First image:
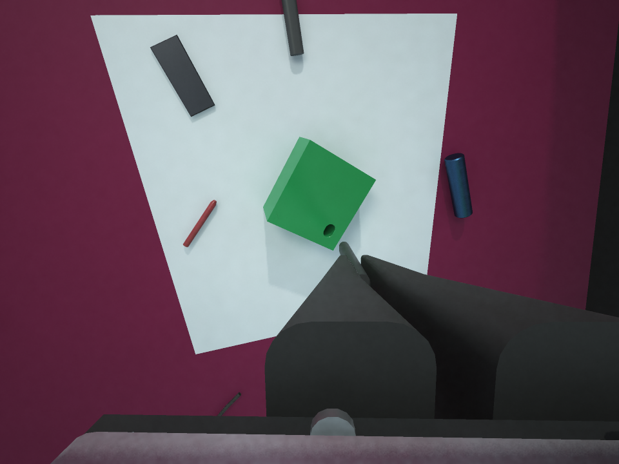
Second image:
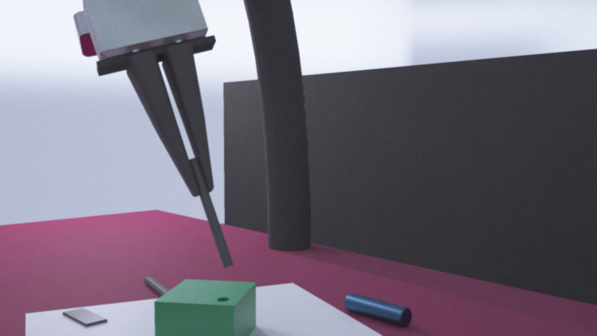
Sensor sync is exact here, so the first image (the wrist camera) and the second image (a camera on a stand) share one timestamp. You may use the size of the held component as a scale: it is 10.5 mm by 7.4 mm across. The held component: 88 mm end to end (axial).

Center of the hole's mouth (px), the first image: (329, 230)
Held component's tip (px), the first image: (344, 248)
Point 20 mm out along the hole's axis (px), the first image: (337, 240)
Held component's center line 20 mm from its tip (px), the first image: (346, 253)
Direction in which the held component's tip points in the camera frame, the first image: [0.03, -0.13, 0.99]
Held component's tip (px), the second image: (228, 266)
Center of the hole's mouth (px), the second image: (223, 299)
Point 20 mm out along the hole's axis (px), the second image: (222, 273)
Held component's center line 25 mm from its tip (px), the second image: (218, 235)
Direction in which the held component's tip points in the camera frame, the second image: [0.33, 0.94, -0.09]
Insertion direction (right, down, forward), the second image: [0.00, 1.00, 0.07]
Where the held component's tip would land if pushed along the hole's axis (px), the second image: (228, 300)
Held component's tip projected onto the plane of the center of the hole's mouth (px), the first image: (333, 235)

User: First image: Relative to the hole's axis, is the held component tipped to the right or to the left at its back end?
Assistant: Left

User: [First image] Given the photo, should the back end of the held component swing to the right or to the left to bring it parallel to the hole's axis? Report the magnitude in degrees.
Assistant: Right, 15°

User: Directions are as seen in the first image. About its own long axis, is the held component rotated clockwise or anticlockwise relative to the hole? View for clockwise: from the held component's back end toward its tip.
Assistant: Anticlockwise

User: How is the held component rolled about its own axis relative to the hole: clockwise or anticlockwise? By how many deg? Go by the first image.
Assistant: Anticlockwise, 29°

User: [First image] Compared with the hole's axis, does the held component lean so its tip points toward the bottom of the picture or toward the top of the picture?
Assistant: Down

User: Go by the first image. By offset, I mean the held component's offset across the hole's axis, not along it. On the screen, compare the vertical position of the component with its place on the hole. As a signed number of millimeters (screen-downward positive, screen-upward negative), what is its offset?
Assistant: +4 mm

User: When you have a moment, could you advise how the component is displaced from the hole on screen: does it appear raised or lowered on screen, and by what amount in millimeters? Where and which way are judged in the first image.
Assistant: Lowered, 4 mm

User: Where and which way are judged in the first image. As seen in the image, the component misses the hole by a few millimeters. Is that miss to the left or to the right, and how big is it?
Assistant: To the right, 3 mm

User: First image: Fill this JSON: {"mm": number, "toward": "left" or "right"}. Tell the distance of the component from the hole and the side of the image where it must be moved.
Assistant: {"mm": 3, "toward": "left"}
